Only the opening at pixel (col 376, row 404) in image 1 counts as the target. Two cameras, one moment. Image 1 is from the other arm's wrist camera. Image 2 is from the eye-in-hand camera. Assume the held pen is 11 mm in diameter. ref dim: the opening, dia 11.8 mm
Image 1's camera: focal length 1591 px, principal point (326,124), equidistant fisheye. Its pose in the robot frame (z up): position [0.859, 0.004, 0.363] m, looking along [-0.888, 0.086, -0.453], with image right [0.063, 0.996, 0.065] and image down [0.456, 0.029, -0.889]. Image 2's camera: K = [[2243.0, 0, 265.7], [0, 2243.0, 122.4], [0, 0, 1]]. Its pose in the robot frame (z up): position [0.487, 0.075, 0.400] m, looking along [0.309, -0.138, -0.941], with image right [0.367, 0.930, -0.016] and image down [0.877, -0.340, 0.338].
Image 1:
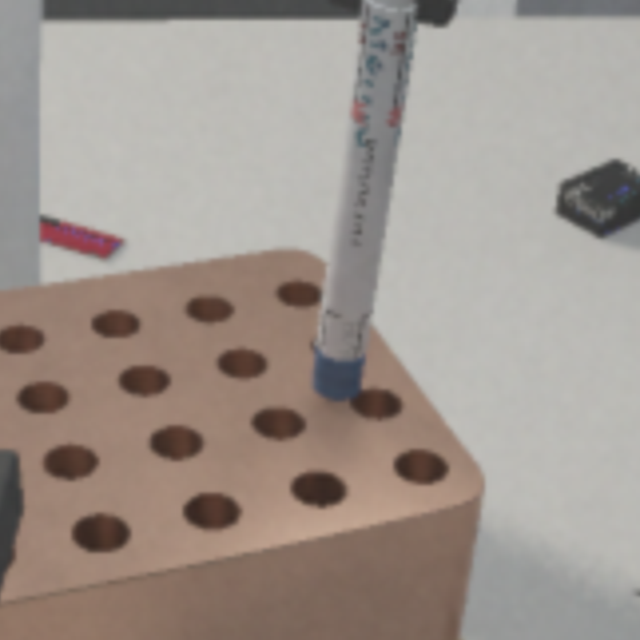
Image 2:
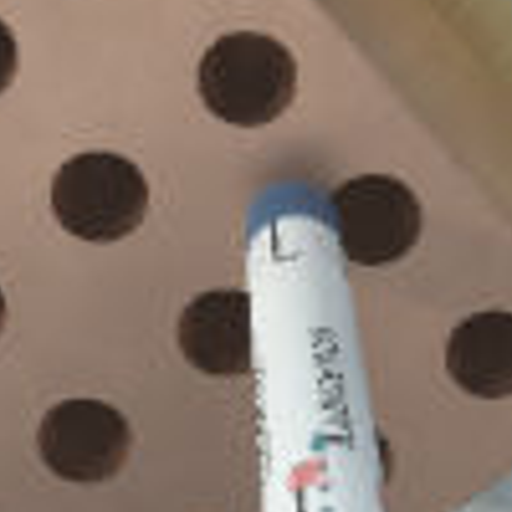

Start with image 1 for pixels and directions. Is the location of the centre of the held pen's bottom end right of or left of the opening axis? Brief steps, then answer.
Leading end at (335,388), opening at (376,404)
Gap along the axis ≈ 1.3 mm
Pushed straight in, it lands at (335,393)
Its miss has a component of 42.3 px left
Scale that way ≈ 4.57 px/mm
Offset = 42.3 / 4.57 = 9.3 mm
Answer: left

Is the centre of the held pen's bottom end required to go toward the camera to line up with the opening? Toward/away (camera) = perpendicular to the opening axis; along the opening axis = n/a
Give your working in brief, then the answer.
Image 1: leading end at (335,388), opening at (376,404)
Image 2: leading end at (291,221), opening at (372,219)
Let g be the gap along the axis, d the offset away from image 1's camera, and s the offset to the right in image 1
s ≈ -9.3 mm
In image 1 it looks 2.5 mm out along the axis: 0.8 g + 0.6 d + 0.01 s = 2.5
In image 2 it looks -0.5 mm out along the axis: 0.38 g - 0.91 d - 0.14 s = -0.5
Solving: g = 1.3 mm, d = 2.5 mm
Answer: yes

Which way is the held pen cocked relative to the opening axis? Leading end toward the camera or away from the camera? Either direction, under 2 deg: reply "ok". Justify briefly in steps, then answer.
If it were straight, the held pen would be seen about 54° from end-on
It's seen about 53° from end-on
Its back end leans 54 - 53 = 1° toward the camera, so its leading end points away from the camera
Answer: ok
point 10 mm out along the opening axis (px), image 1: (380,367)
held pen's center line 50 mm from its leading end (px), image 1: (364,193)
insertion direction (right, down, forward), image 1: [-0.07, 0.89, 0.45]
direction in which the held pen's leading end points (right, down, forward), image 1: [-0.11, 0.88, 0.47]
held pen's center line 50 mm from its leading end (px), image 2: (315,418)
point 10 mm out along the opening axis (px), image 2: (375,253)
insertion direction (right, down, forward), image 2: [0.02, -0.34, 0.94]
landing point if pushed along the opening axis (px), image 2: (291,217)
